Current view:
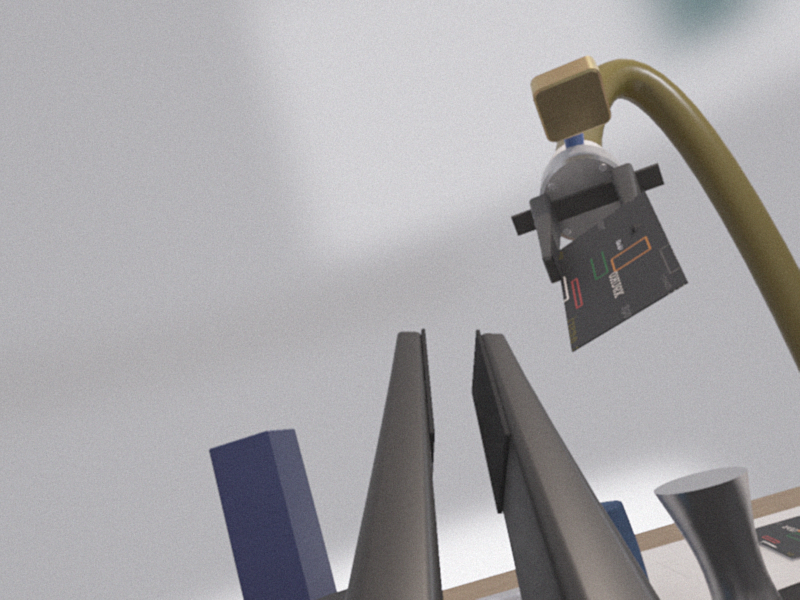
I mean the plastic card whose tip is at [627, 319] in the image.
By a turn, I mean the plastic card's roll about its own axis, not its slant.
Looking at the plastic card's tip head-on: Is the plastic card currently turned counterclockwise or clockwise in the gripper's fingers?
counterclockwise
